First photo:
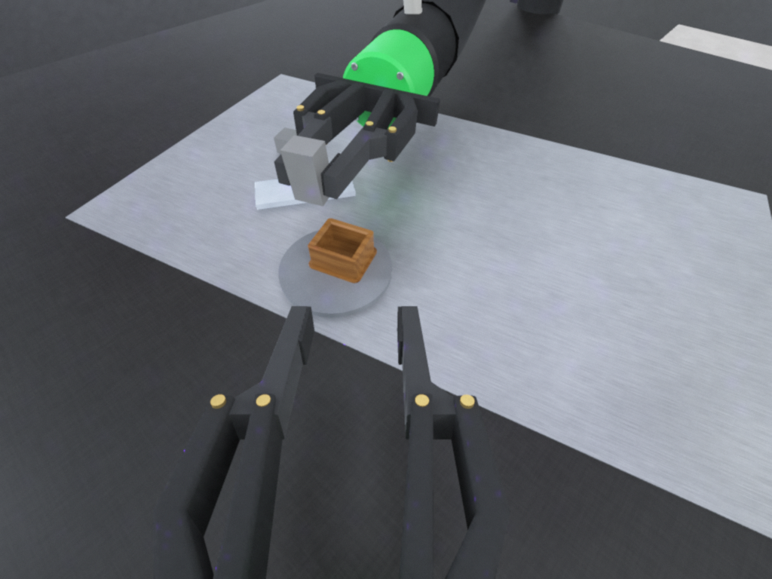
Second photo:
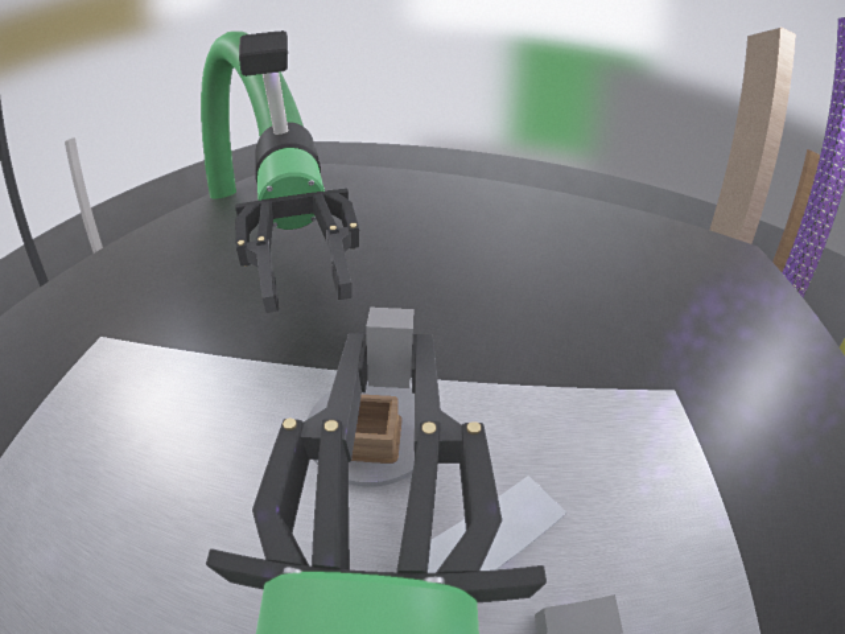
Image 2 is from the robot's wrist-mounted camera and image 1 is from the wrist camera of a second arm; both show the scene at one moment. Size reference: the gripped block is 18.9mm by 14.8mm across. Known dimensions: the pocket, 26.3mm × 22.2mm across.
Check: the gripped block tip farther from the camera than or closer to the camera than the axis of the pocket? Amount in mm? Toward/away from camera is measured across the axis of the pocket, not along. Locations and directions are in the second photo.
3.6 mm closer
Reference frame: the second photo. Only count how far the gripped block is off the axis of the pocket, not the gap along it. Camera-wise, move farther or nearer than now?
Farther
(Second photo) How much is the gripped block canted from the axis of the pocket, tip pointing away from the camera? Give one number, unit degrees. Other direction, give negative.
-2
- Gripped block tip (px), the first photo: (314, 195)
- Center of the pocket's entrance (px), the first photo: (341, 238)
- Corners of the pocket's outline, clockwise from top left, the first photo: (331, 222), (366, 233), (351, 256), (315, 244)
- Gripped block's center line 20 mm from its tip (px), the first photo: (307, 166)
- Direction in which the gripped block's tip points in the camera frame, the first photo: [0.04, 0.59, 0.81]
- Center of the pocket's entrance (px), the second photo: (363, 415)
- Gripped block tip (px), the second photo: (390, 376)
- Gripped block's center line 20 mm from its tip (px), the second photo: (390, 342)
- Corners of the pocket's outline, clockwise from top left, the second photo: (342, 398), (390, 401), (385, 433), (334, 429)
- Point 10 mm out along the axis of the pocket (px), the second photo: (361, 402)
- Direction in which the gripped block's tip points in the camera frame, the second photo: [-0.06, 0.84, 0.54]
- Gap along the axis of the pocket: 30.0 mm
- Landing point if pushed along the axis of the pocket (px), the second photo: (391, 418)
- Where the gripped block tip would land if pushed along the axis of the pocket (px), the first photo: (321, 231)
